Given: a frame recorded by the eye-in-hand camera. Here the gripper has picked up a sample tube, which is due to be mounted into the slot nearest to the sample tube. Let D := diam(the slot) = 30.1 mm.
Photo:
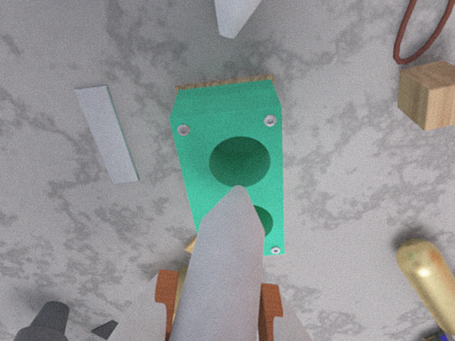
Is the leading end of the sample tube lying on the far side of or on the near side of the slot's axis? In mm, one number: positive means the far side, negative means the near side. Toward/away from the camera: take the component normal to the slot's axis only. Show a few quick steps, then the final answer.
Tip at (239, 190), slot at (239, 163)
Gap along the axis ≈ 6.0 mm
Pushed straight in, it lands at (238, 183)
Its miss has a component of 19.6 px to the far side
Scale that way ≈ 1.64 px/mm
Offset = 19.6 / 1.64 = 12.0 mm
=> 12.0
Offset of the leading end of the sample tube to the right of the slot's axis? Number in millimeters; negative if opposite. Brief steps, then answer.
Tip at (239, 190), slot at (239, 163)
Gap along the axis ≈ 6.0 mm
Pushed straight in, it lands at (238, 183)
Its miss has a component of 2.8 px left
Scale that way ≈ 2.01 px/mm
Offset = 2.8 / 2.01 = 1.4 mm
=> -1.4
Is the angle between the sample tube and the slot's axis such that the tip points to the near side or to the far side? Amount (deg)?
5° to the near side
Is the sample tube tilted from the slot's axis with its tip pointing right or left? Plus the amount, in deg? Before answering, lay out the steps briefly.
Tip at (239, 190)
50 mm back along its center line: (222, 283)
If it were straight, that would be at (245, 275)
The difference has a component of 24.0 px left
At about 2.7 px/mm, that's 24.0 / 2.7 = 8.9 mm
Its back end leans asin(8.9 / 50) = 10° that way, so its tip points right
=> 10° right
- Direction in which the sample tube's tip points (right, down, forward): [0.15, -0.65, 0.75]
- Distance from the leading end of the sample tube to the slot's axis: 12.1 mm
